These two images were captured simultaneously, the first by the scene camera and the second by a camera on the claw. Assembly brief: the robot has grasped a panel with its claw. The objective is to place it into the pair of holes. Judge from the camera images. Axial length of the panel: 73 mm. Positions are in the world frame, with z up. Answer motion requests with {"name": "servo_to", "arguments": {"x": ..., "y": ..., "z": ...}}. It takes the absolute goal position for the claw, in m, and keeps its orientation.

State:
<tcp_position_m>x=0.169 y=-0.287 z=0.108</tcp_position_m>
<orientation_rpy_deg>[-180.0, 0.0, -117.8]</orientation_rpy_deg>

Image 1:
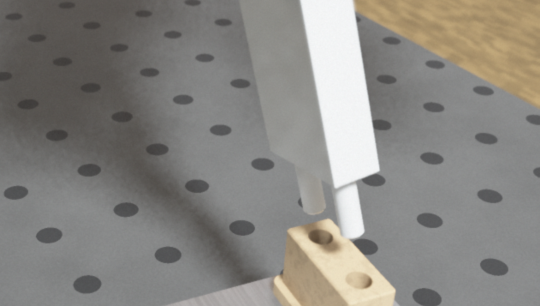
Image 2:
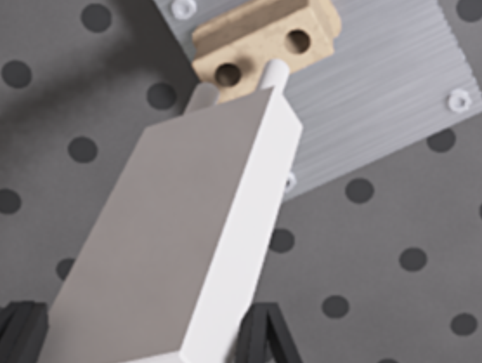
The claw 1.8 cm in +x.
{"name": "servo_to", "arguments": {"x": 0.187, "y": -0.287, "z": 0.108}}
